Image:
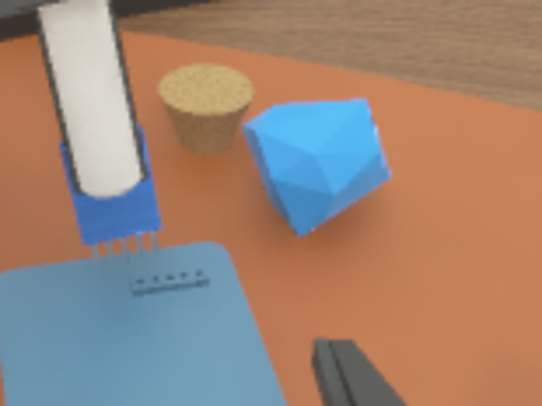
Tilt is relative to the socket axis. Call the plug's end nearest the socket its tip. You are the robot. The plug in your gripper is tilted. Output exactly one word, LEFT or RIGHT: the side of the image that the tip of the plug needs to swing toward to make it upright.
LEFT
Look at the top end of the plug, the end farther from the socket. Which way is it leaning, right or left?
Left
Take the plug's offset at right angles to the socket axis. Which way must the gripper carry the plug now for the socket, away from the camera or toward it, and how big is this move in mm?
Toward the camera, 5 mm.
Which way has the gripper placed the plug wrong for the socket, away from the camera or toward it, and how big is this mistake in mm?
Away from the camera, 5 mm.
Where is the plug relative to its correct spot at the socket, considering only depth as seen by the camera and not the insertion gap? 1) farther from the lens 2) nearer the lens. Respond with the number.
1
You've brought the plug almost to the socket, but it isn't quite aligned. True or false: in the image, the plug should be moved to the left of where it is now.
False
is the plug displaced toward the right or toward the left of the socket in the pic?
toward the left
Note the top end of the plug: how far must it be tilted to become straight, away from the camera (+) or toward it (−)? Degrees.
-11°
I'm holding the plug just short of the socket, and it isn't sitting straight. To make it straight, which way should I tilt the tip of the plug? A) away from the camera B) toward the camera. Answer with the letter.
A
